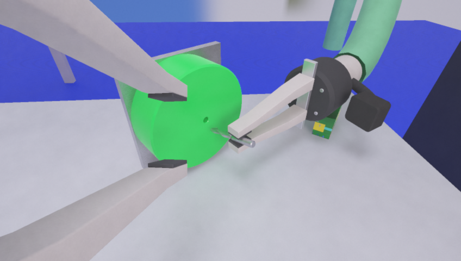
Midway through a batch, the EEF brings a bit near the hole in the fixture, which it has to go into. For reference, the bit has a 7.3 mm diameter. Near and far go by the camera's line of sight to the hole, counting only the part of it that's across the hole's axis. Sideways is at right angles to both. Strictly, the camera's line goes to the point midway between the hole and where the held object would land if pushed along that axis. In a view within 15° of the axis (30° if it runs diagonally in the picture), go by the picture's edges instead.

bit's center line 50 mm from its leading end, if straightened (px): (242, 149)
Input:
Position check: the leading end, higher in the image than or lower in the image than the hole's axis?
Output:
lower
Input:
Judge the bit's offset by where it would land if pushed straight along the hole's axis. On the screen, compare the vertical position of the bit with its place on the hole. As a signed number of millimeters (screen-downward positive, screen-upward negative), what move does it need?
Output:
-4.7 mm
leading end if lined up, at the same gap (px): (211, 123)
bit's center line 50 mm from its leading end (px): (242, 140)
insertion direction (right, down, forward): [-0.69, -0.44, 0.57]
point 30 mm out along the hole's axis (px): (223, 131)
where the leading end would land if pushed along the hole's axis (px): (207, 125)
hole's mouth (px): (206, 120)
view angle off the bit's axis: 42 degrees
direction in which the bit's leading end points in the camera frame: [-0.68, -0.24, 0.70]
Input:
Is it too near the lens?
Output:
No
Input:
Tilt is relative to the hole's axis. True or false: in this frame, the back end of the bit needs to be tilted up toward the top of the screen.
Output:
False
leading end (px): (212, 129)
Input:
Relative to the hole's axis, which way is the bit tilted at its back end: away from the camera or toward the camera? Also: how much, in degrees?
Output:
toward, 10 degrees
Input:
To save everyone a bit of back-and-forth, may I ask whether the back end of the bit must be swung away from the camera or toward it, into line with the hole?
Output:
Away
